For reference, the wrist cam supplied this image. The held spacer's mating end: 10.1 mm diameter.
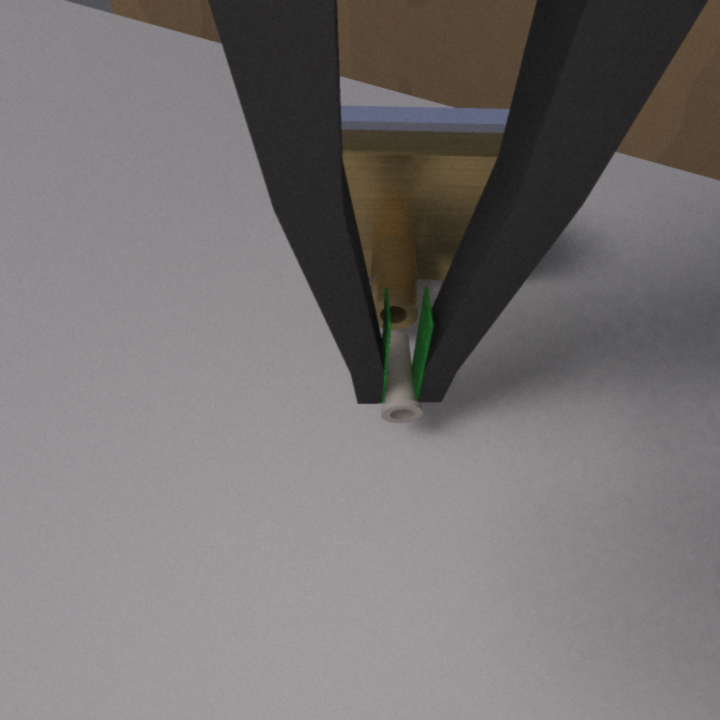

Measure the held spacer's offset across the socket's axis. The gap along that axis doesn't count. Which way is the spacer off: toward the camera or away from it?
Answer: Toward the camera, 4.5 mm.
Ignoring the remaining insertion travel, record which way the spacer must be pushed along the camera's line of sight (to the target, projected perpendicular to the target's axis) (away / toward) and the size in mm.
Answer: Away, 4.5 mm
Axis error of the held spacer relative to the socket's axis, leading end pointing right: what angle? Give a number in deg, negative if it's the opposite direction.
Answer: -5
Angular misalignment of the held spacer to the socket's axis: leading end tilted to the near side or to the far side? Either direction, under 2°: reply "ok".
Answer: Near side
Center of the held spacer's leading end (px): (394, 339)
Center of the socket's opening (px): (393, 315)
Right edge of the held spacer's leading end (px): (408, 338)
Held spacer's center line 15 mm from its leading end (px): (398, 376)
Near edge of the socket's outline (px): (393, 305)
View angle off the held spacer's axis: 56°
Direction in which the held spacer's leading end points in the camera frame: [-0.04, -0.85, 0.53]
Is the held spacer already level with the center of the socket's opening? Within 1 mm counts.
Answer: No
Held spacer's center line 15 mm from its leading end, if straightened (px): (394, 374)
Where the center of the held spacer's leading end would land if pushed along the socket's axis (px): (394, 307)
